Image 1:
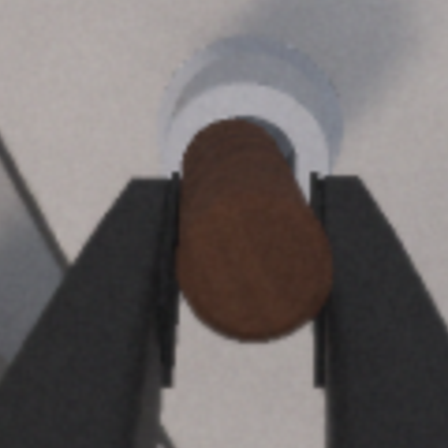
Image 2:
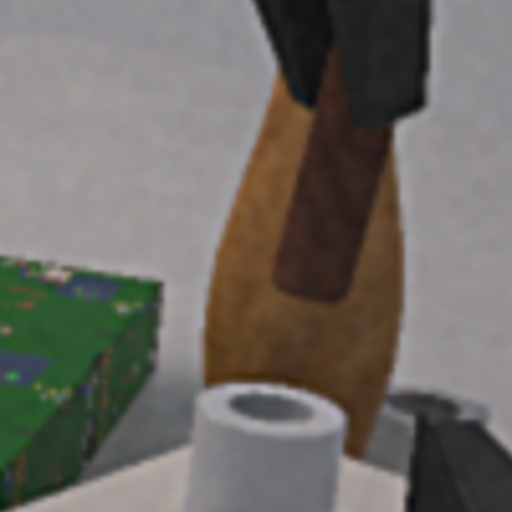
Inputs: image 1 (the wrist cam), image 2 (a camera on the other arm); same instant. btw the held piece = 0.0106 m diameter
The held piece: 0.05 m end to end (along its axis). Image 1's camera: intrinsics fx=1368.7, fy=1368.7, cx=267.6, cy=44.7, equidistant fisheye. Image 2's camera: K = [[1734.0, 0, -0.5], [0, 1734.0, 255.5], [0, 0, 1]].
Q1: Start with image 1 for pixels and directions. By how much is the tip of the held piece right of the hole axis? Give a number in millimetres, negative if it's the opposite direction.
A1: -0.9

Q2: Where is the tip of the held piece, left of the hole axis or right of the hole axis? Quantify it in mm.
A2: 0.9 mm left

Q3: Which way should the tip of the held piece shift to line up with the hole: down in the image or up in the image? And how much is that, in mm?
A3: 3.8 mm down

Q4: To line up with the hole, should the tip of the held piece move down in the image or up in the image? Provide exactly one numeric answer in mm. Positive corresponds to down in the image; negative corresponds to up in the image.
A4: 3.8

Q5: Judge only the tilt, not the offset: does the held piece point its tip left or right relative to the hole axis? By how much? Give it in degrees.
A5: 4 degrees left

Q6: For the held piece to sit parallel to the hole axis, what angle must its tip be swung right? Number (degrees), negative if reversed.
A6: 4

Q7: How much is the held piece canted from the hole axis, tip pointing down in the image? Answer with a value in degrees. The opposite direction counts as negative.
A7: 6

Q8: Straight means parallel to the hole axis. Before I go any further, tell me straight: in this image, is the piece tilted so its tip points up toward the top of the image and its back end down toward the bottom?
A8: No

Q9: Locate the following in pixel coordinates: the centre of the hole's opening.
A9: (245, 166)

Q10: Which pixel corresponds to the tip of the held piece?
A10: (232, 168)

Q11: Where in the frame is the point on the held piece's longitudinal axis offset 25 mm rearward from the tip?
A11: (241, 209)

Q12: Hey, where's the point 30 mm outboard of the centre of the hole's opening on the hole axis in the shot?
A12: (237, 244)

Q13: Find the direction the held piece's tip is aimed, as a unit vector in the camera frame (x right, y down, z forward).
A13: [-0.06, -0.05, 1.00]

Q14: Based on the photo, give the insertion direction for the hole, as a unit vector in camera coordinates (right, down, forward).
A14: [0.01, -0.16, 0.99]

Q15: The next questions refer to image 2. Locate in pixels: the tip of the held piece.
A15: (307, 293)

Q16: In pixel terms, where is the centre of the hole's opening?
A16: (271, 407)

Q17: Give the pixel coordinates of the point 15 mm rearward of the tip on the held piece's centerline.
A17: (336, 187)

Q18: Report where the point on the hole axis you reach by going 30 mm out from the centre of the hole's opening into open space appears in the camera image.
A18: (299, 192)

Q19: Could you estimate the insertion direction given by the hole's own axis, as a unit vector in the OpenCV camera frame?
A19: [-0.08, 0.96, 0.26]

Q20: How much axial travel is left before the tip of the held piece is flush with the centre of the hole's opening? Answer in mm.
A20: 15.8 mm

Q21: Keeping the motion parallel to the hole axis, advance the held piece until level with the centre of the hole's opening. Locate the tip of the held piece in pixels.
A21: (292, 404)

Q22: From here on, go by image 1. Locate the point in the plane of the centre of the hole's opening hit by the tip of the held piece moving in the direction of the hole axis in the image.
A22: (237, 134)

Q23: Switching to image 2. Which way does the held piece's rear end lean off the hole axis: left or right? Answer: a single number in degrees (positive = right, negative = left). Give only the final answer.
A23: 7

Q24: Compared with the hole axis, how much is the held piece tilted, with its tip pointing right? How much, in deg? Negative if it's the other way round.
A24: -7
